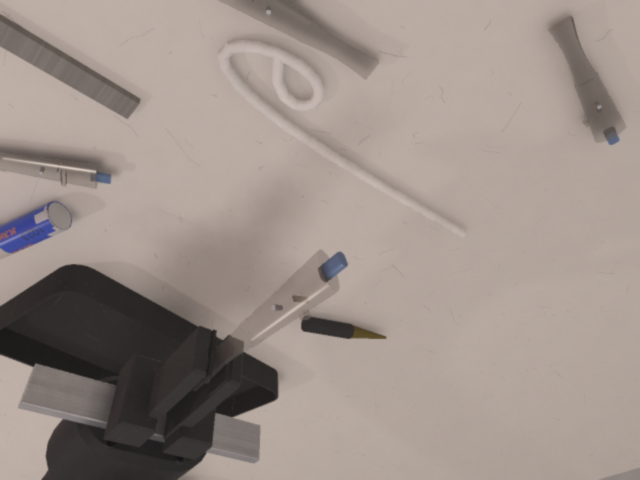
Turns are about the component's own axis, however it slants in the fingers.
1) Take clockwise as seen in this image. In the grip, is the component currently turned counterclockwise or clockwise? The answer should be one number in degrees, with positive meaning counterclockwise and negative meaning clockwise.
21
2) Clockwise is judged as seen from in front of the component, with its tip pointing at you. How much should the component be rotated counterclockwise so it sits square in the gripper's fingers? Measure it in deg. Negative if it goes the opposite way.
-21
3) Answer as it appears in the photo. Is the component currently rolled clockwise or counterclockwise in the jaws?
counterclockwise
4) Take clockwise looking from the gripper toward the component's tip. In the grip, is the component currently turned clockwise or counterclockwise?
clockwise
